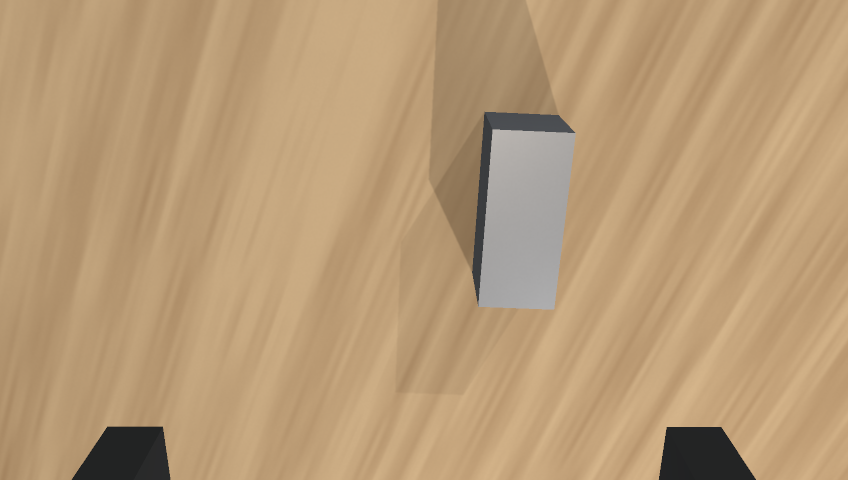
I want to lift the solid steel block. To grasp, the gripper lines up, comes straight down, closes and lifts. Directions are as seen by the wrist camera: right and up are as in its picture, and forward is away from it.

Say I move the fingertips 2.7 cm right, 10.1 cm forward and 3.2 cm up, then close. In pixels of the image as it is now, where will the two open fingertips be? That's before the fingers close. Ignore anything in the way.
(371, 252) and (640, 253)

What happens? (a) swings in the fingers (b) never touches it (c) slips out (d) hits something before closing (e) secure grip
e
